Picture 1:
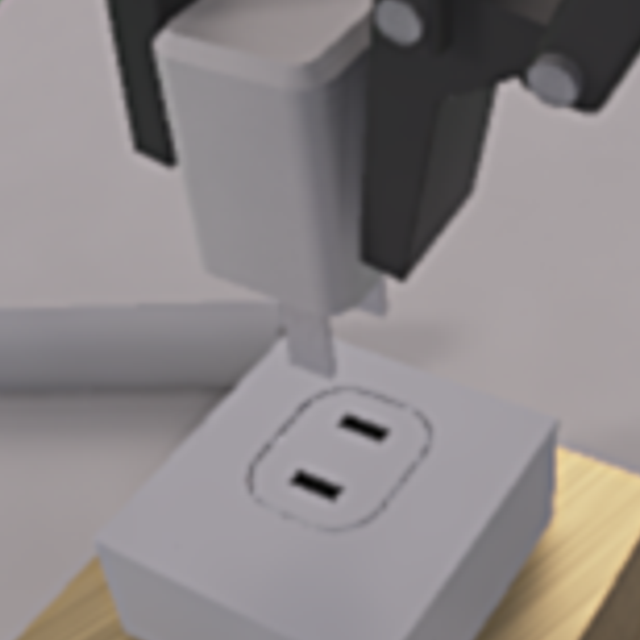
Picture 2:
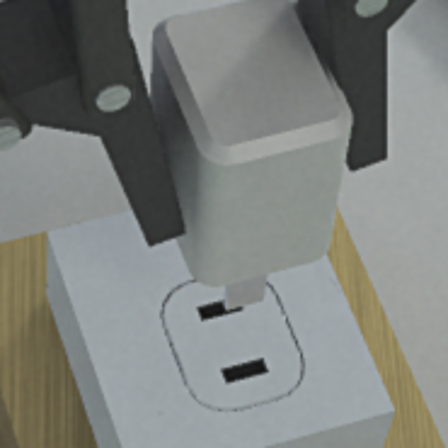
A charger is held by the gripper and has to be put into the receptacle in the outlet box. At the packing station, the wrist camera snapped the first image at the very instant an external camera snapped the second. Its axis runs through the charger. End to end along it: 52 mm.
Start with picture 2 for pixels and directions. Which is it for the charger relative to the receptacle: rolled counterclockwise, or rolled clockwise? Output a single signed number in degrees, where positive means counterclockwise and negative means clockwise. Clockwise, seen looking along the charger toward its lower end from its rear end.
0

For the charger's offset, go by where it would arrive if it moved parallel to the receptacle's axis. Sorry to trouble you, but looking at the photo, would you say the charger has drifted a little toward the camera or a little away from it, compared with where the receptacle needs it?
toward

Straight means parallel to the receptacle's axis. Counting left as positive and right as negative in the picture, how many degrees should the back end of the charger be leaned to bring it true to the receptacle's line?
-2°

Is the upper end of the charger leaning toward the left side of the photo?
Yes
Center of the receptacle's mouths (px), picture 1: (340, 456)
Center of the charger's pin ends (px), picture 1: (340, 339)
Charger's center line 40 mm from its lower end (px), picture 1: (305, 83)
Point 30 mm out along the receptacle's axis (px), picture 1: (319, 297)
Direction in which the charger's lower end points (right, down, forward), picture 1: [0.11, 0.78, 0.61]
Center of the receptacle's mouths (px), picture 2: (232, 339)
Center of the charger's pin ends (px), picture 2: (230, 270)
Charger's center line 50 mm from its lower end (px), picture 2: (251, 74)
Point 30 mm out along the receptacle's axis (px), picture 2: (248, 246)
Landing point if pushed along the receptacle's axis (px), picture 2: (218, 343)
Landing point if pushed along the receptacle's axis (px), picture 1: (355, 461)

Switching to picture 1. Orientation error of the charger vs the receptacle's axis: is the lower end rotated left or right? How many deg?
Right, 1°
